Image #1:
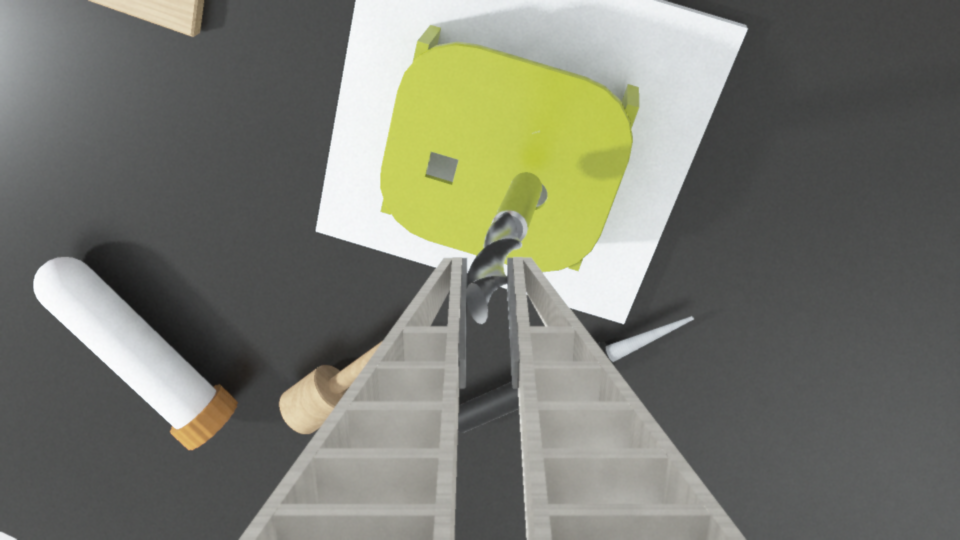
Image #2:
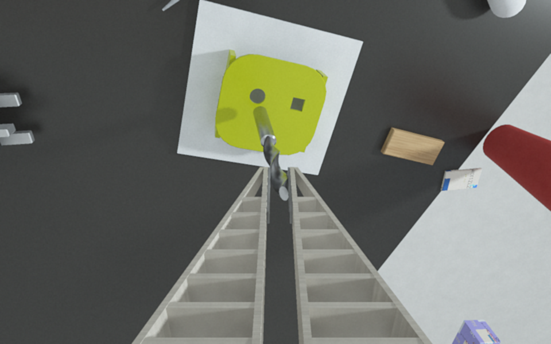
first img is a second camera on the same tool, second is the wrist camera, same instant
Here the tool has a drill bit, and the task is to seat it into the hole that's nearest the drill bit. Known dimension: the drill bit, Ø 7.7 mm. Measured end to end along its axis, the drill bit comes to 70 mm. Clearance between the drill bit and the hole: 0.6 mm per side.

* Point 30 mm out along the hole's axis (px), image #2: (264, 114)
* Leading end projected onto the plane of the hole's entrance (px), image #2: (258, 107)
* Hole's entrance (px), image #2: (257, 96)
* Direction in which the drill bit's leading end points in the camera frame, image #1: [0.17, -0.37, 0.91]
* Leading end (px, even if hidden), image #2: (259, 111)
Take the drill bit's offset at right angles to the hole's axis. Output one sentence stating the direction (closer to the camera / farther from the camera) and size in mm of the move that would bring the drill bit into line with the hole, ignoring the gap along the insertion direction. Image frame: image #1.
Move it 6.0 mm farther from the camera.
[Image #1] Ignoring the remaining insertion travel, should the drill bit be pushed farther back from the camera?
Yes.
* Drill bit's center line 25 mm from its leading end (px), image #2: (266, 135)
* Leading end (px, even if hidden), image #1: (526, 186)
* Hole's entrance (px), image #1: (530, 195)
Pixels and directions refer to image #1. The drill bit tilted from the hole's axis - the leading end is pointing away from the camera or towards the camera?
Away
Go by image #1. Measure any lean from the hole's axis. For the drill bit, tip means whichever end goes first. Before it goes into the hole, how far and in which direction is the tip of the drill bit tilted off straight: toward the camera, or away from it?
7.5° away from the camera
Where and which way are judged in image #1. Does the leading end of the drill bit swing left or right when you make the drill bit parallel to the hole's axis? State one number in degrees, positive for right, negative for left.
-2.6
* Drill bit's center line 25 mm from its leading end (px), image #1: (513, 218)
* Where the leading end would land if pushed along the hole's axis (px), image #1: (530, 172)
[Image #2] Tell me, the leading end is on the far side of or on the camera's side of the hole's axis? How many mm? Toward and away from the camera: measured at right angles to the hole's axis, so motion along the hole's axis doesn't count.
5.9 mm to the far side
